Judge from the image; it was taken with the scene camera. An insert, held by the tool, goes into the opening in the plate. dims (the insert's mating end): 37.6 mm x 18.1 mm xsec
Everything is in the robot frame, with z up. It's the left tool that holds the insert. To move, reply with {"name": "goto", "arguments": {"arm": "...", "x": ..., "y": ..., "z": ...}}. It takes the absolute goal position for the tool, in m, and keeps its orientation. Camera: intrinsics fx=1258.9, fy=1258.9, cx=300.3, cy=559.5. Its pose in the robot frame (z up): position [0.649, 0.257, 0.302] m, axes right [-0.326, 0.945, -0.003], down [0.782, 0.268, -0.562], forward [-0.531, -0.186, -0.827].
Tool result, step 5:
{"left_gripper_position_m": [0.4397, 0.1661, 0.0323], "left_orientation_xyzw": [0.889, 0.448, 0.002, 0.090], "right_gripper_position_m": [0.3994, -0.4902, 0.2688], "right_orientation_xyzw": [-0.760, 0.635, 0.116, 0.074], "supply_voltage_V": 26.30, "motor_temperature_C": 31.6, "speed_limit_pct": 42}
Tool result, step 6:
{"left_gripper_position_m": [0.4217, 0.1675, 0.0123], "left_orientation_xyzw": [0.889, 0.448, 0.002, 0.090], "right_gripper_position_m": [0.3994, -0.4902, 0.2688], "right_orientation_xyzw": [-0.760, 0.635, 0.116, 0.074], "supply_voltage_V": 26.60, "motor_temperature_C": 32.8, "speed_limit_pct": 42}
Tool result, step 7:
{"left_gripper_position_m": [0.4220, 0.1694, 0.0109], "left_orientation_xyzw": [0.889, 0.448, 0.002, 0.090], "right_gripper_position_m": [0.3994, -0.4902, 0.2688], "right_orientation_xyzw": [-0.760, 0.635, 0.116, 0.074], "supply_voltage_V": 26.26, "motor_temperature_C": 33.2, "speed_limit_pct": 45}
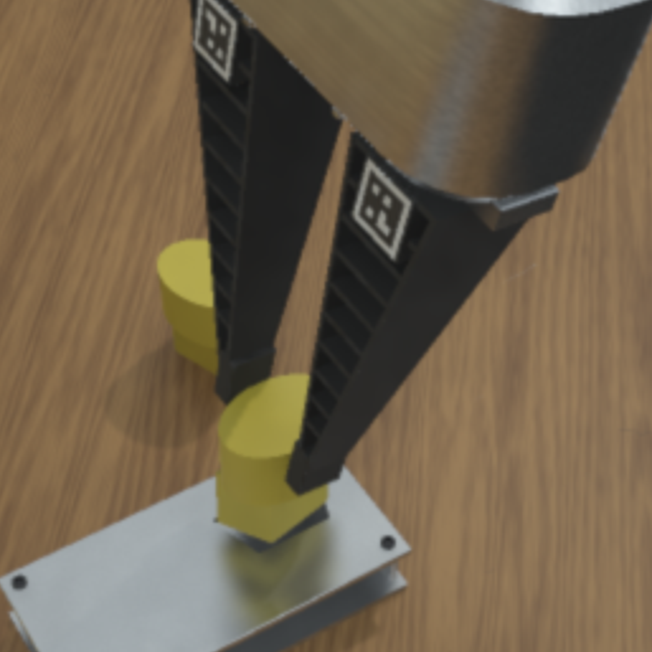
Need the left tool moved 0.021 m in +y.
{"name": "goto", "arguments": {"arm": "left", "x": 0.4220, "y": 0.1904, "z": 0.0109}}
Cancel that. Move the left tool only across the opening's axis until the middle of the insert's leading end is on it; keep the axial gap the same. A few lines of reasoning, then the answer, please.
Now at [0.4220, 0.1694, 0.0109]
Move by [-0.0002, -0.0002, 0.0000]
x: 0.4220 - 0.0002 = 0.4218
y: 0.1694 - 0.0002 = 0.1692
z: 0.0109 + 0.0000 = 0.0109
Answer: {"name": "goto", "arguments": {"arm": "left", "x": 0.4218, "y": 0.1692, "z": 0.0109}}
